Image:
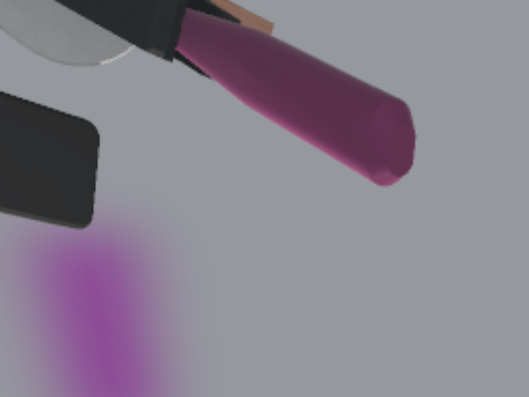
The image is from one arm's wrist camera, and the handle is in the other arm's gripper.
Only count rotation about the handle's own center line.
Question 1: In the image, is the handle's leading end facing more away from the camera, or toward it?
Toward
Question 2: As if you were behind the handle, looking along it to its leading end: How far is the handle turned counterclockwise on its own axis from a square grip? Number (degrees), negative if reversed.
-21
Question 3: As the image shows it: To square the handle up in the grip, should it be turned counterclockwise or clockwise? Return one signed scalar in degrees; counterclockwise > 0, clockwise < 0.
-21
